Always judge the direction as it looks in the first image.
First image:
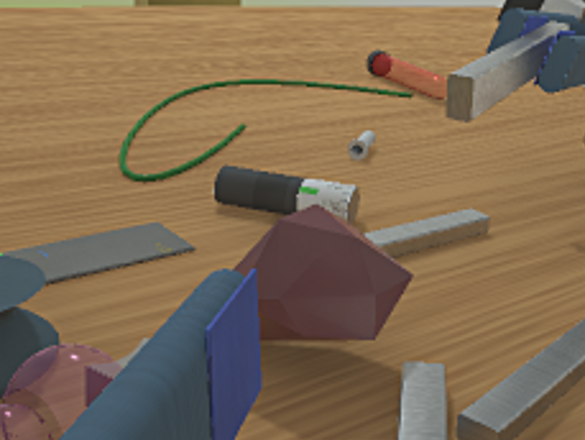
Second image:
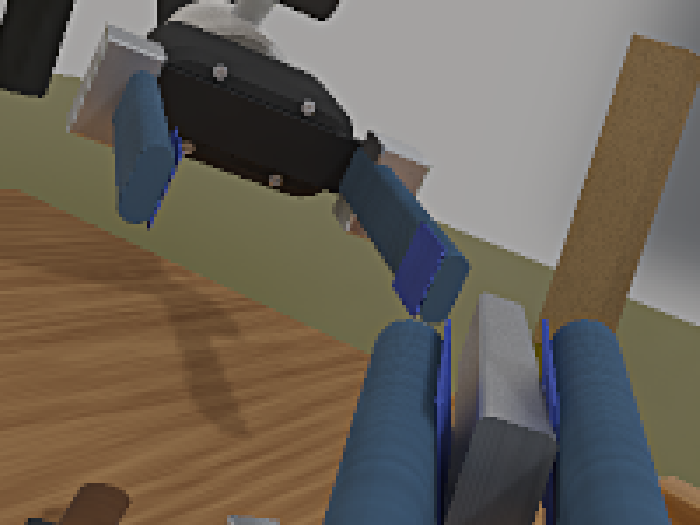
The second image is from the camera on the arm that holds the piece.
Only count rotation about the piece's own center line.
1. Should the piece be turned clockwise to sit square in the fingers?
yes
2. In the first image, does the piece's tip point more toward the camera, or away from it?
toward
